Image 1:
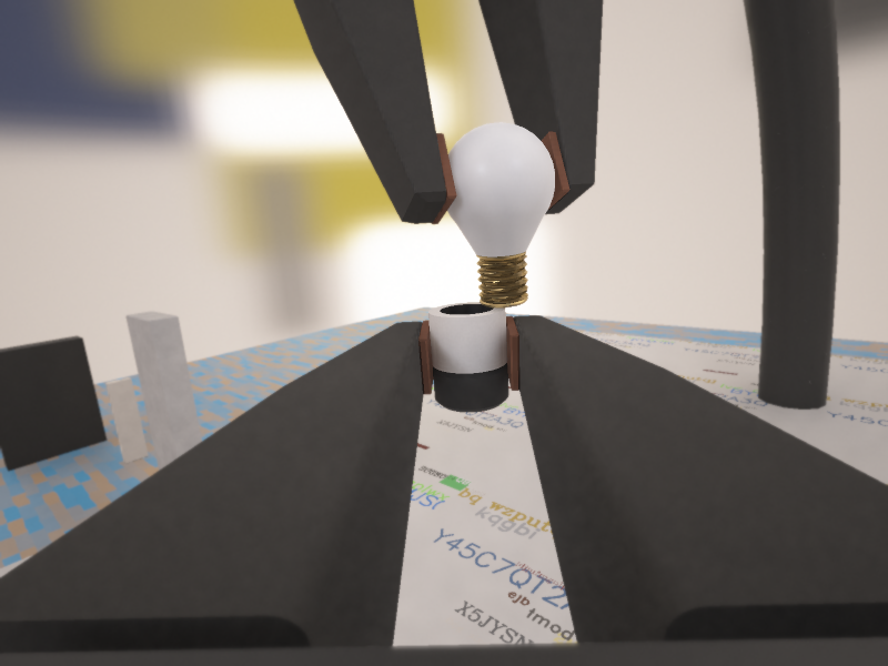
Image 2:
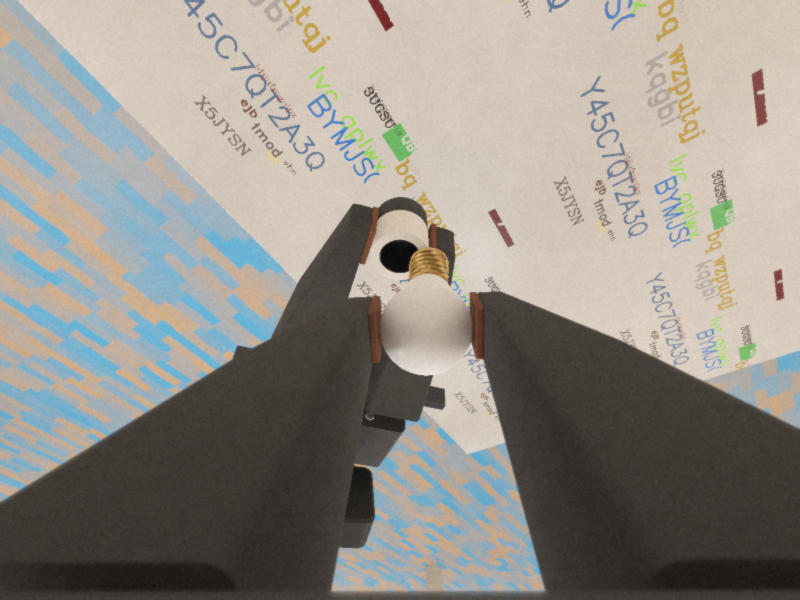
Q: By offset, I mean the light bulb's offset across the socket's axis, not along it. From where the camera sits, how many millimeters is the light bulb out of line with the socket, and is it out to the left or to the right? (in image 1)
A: 10 mm, to the right
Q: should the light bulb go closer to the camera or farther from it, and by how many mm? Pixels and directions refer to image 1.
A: closer to the camera, 3 mm
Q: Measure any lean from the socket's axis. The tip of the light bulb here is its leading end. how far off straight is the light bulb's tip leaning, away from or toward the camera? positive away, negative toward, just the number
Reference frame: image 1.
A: +7°
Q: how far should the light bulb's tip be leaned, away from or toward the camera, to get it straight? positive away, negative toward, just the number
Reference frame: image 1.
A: -7°
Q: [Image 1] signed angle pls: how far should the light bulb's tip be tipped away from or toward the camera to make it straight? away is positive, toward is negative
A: -7°
